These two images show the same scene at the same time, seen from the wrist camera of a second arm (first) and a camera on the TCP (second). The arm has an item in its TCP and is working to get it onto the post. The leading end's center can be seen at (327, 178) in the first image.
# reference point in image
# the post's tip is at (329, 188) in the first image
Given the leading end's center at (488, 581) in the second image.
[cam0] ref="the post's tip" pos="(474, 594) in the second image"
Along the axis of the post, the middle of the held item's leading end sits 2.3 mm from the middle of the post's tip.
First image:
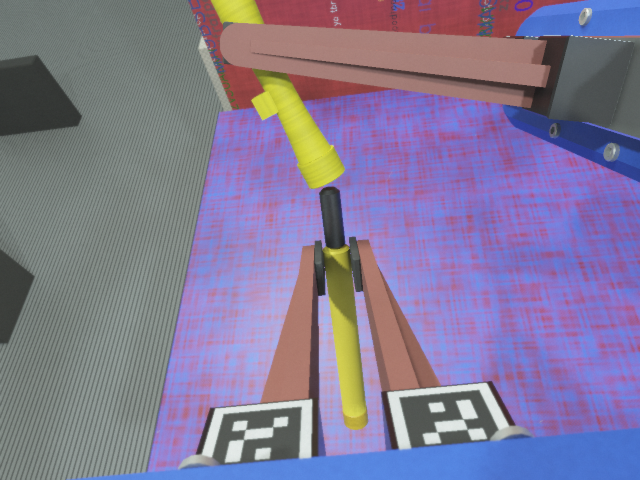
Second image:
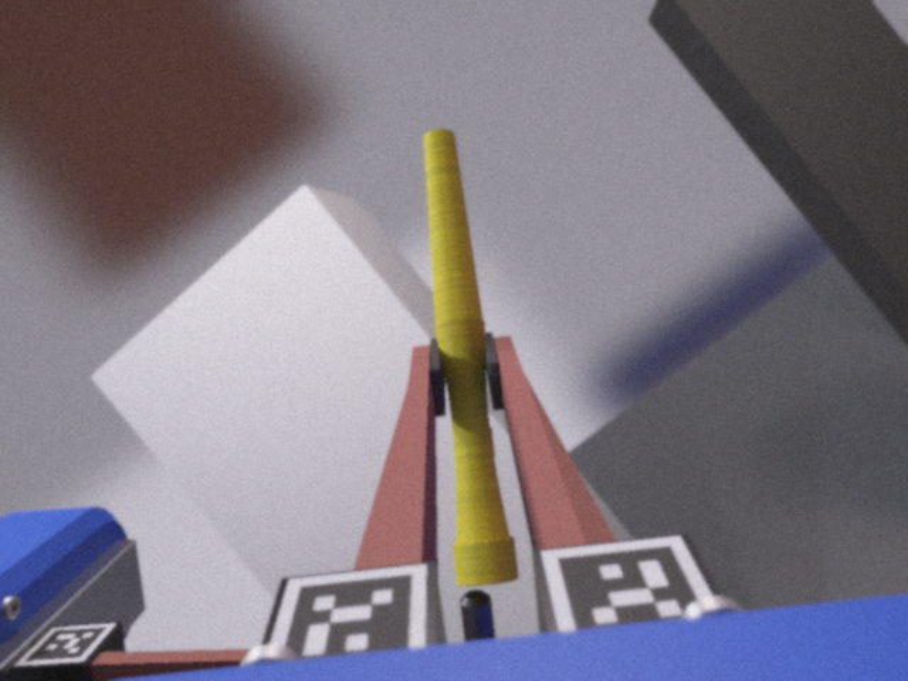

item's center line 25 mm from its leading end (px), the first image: (288, 105)
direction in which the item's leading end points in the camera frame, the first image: [0.47, 0.82, 0.32]
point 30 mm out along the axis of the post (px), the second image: (457, 450)
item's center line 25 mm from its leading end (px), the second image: (474, 456)
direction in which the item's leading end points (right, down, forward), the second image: [0.10, 0.97, -0.24]
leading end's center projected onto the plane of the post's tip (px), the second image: (489, 592)
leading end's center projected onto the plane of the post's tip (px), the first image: (328, 185)
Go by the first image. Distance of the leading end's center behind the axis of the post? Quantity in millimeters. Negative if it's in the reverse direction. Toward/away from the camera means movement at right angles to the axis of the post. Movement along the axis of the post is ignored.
2.9
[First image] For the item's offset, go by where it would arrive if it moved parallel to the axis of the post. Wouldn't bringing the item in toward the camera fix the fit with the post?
Yes
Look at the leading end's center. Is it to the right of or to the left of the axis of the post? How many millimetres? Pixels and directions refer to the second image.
right, 2.9 mm
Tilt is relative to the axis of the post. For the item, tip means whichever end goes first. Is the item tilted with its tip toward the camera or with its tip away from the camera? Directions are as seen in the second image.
It's tilted 21° with its tip toward the camera.
